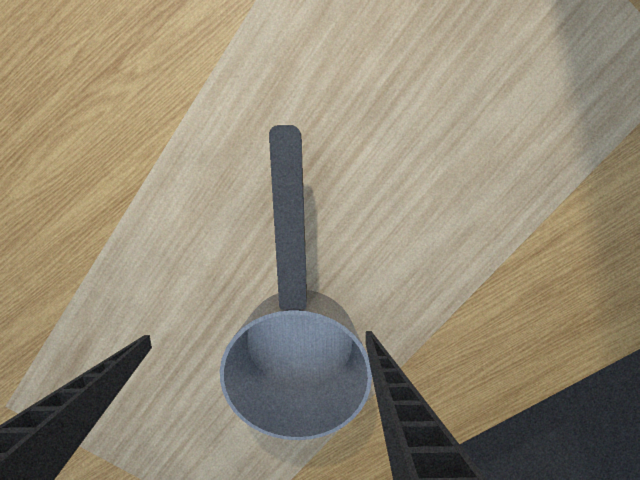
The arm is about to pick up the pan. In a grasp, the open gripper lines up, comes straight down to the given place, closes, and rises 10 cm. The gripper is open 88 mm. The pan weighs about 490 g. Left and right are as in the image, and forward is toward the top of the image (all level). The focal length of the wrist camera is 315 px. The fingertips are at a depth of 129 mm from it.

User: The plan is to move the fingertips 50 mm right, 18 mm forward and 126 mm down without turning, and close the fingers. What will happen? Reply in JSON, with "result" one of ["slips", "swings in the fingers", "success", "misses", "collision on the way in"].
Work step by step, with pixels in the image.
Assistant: Open fingertips: [295, 229] and [408, 227]
Their height above the table: 44 mm
Way in: a finger hits the pan at [294, 228].
Answer: {"result": "collision on the way in"}
